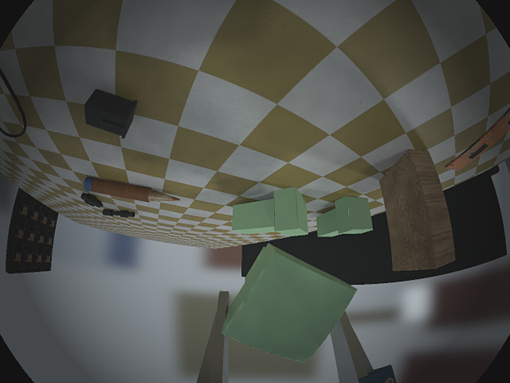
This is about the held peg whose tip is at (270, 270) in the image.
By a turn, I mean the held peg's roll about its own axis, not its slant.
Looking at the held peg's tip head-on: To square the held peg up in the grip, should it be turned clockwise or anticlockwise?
Clockwise

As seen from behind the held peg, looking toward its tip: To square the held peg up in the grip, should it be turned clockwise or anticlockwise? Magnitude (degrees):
Anticlockwise, 31°

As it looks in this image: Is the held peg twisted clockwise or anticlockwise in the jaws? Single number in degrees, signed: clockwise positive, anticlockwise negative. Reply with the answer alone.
31
